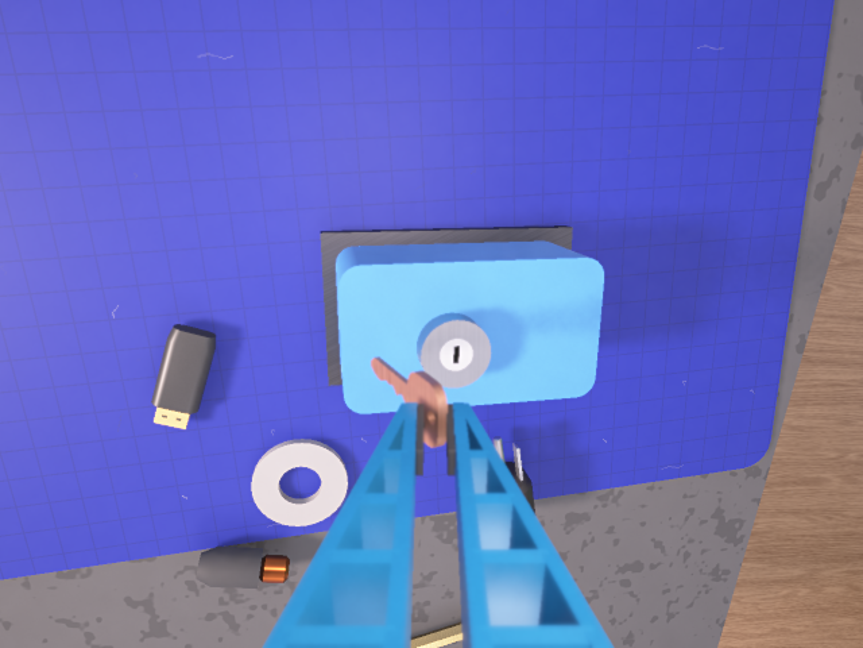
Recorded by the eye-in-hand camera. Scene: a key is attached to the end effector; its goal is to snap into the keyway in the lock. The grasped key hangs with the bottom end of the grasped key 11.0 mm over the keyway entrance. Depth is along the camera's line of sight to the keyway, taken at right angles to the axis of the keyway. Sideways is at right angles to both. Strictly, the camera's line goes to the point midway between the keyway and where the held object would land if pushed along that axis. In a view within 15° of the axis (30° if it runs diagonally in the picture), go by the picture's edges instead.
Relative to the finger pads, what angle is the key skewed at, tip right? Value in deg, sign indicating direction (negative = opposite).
-28
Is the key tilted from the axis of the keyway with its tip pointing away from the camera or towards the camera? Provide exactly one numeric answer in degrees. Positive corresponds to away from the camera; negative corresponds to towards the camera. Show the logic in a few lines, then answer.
Tip at x=373, y=363
30 mm back along its center line: x=411, y=395
If it were straight, that would be at x=382, y=398
The difference has a component of 11.7 px away from the camera
At about 3.05 px/mm, that's 11.7 / 3.05 = 3.8 mm
Its tail end leans asin(3.8 / 30) = 7° that way, so its tip points towards the camera
Answer: -7
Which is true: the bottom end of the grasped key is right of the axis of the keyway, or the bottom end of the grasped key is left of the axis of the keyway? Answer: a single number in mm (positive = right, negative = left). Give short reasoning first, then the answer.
Tip at x=373, y=363, keyway at x=456, y=354
Gap along the axis ≈ 11.0 mm
Pushed straight in, it lands at x=370, y=352
Its miss has a component of 76.7 px left
Scale that way ≈ 2.7 px/mm
Offset = 76.7 / 2.7 = 28.4 mm
Answer: -28.4
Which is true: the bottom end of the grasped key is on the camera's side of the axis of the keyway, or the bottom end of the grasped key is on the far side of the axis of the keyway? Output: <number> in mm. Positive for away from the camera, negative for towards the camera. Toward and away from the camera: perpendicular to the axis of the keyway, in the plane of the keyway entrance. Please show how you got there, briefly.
Tip at x=373, y=363, keyway at x=456, y=354
Gap along the axis ≈ 11.0 mm
Pushed straight in, it lands at x=370, y=352
Its miss has a component of 38.1 px towards the camera
Scale that way ≈ 2.52 px/mm
Offset = 38.1 / 2.52 = 15.1 mm
Answer: -15.1
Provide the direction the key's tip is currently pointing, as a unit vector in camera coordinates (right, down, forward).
[-0.46, -0.26, 0.85]
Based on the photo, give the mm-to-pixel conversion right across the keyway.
2.7
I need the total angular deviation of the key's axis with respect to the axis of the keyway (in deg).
17
